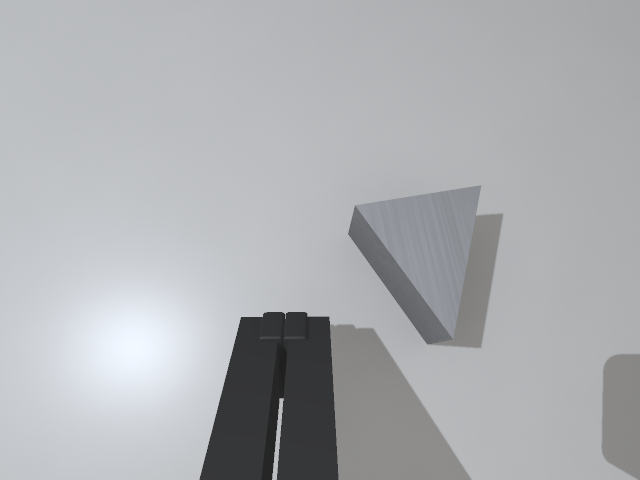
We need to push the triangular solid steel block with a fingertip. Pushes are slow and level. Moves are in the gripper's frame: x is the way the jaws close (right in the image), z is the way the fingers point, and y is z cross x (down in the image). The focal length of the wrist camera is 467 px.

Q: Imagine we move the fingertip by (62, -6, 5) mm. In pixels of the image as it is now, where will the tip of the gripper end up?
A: (462, 317)

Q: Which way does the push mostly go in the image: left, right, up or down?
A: right

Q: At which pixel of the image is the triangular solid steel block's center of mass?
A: (418, 253)

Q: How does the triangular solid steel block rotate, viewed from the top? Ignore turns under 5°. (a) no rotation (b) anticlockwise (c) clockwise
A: b

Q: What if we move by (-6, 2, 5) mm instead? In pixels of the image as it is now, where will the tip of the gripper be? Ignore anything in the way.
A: (271, 338)

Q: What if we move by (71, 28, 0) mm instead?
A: (479, 401)

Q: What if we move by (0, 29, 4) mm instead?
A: (289, 400)
